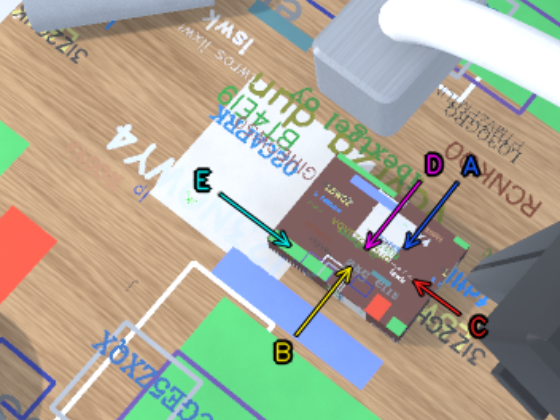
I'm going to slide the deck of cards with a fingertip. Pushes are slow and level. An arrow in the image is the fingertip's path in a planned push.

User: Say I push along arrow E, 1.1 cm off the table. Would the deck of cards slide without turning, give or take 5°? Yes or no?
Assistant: No
